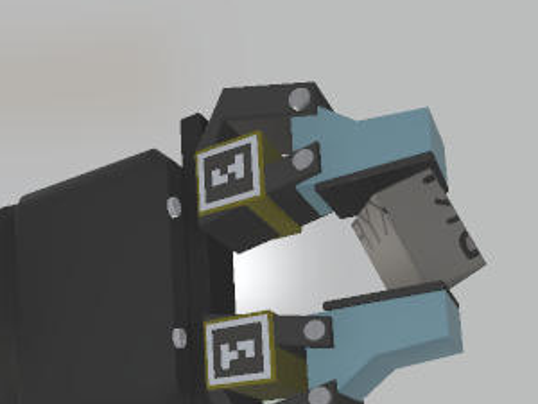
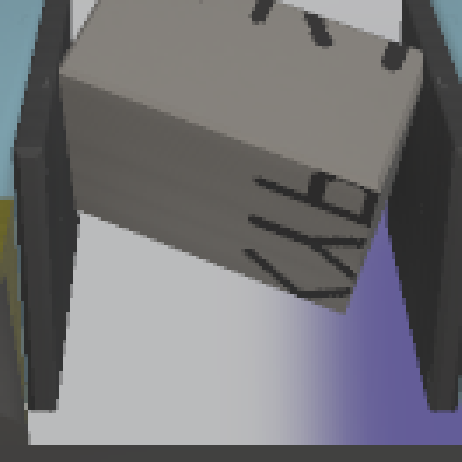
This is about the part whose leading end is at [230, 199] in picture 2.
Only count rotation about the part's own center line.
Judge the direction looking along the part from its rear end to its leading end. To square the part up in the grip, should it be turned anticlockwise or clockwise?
Anticlockwise
